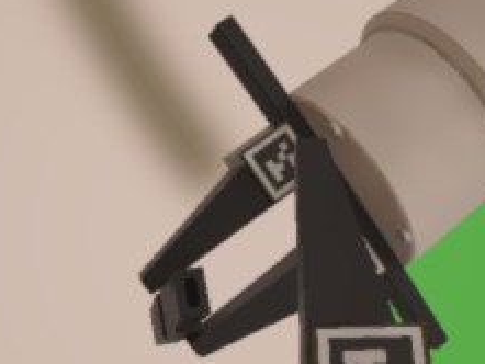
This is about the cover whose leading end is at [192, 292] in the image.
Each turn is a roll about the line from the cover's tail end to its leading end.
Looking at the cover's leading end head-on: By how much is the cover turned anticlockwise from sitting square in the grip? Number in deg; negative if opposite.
-30

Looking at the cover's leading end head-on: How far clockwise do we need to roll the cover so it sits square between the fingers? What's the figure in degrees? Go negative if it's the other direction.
-30

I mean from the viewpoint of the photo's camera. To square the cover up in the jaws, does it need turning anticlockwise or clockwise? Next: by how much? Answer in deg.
30° anticlockwise

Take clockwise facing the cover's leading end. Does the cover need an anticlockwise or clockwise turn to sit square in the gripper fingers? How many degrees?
30° anticlockwise
